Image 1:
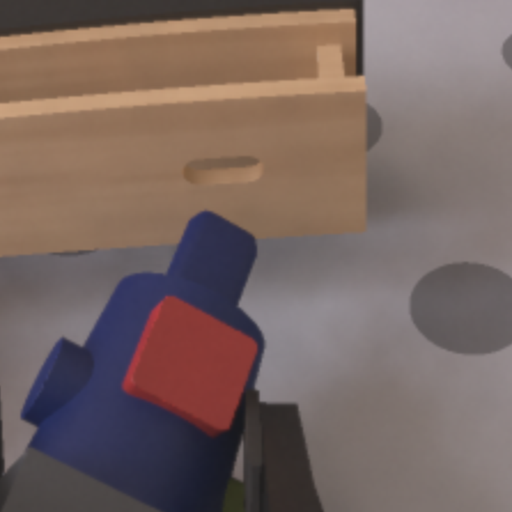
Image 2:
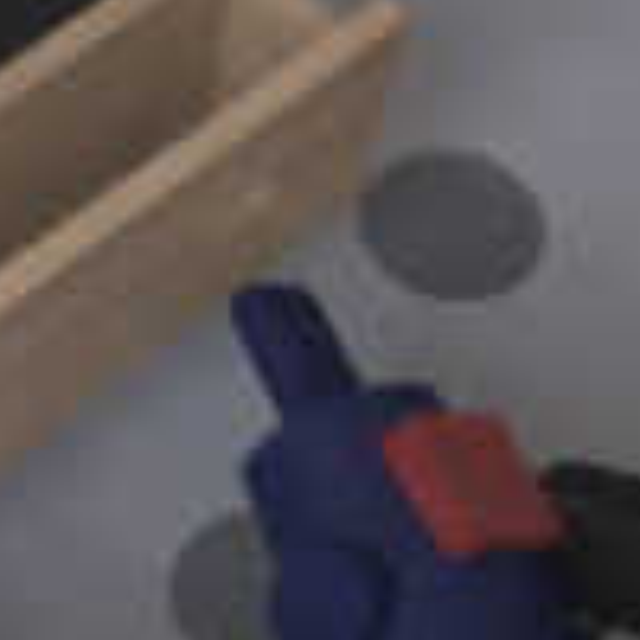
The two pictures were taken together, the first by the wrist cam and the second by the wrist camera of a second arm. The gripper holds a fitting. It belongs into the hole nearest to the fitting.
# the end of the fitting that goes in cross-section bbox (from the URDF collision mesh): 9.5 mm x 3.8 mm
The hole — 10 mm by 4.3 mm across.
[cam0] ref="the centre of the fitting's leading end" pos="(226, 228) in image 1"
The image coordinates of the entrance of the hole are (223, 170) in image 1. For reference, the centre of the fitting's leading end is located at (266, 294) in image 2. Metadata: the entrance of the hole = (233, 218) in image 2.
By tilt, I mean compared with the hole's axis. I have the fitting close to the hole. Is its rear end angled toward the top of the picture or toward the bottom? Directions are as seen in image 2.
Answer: Bottom

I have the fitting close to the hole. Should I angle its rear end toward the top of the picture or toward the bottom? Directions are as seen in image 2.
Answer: Top

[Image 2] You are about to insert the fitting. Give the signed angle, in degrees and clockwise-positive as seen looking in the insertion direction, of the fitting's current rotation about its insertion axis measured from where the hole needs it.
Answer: +32°

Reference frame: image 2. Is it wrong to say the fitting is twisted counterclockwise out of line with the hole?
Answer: Yes

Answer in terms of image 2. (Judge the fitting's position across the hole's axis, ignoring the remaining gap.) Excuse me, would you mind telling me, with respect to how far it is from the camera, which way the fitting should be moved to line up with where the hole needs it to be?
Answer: Nearer the camera

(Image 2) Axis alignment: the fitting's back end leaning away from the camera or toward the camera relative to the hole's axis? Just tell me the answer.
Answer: Toward

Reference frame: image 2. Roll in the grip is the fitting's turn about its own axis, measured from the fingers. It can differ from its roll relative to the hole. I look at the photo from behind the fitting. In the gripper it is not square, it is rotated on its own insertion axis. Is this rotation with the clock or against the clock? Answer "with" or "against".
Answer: with

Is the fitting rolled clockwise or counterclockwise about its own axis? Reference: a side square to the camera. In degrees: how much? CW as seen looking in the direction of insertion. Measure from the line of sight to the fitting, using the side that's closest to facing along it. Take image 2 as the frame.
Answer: Counterclockwise, 34°
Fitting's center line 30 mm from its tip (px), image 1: (143, 436)
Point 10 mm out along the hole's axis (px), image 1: (223, 228)
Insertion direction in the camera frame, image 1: [-0.02, -0.78, 0.62]
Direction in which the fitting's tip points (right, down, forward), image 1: [0.29, -0.82, 0.50]
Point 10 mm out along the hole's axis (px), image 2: (321, 296)
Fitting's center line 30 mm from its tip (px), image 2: (429, 609)
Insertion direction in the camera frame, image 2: [-0.66, -0.67, 0.34]
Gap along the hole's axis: 4.9 mm
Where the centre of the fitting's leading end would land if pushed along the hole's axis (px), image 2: (224, 257)
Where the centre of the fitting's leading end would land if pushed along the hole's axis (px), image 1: (226, 201)

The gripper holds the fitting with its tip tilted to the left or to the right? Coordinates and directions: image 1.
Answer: The tip is tilted to the right.

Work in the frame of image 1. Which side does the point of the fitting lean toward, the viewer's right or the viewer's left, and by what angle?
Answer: The viewer's right, 18°

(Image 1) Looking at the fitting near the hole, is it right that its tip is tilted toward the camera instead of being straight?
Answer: Yes

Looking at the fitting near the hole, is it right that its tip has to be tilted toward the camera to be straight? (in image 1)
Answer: No
